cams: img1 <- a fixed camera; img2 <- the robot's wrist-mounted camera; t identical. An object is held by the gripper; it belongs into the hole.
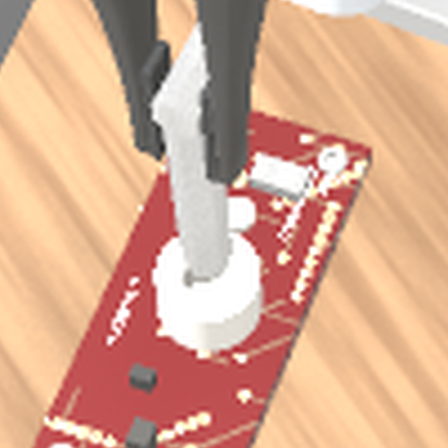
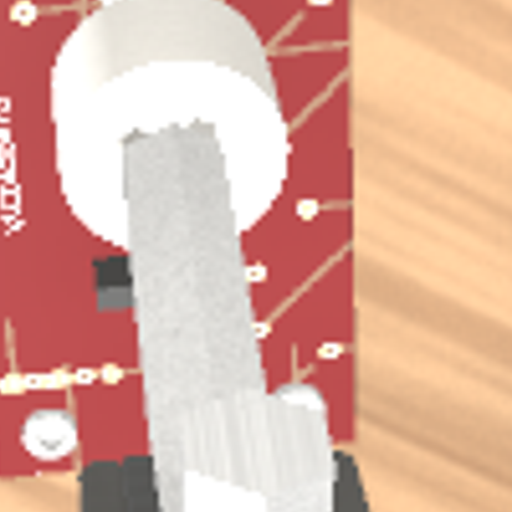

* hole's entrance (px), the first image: (207,273)
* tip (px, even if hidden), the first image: (208,258)
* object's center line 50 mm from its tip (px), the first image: (187,105)
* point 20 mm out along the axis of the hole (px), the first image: (203,215)
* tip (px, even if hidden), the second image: (171,164)
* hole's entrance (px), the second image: (173,160)
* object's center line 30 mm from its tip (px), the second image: (208,425)
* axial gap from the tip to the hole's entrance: 3 mm
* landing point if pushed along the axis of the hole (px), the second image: (168,145)
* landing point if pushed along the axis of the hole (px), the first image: (208,266)
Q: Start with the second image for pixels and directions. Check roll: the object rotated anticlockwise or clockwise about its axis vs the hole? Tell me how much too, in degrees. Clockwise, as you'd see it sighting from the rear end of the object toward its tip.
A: clockwise, 4.2 degrees
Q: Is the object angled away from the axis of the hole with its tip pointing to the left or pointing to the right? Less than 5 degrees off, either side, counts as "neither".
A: neither
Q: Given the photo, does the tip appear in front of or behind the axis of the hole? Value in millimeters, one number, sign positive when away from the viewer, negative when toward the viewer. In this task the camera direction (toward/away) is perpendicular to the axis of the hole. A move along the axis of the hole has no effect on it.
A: -1
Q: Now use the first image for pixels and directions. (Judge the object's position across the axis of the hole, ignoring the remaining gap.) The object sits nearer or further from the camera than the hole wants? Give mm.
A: Further, 1 mm.
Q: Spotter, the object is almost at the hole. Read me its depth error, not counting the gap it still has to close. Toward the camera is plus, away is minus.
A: -1 mm
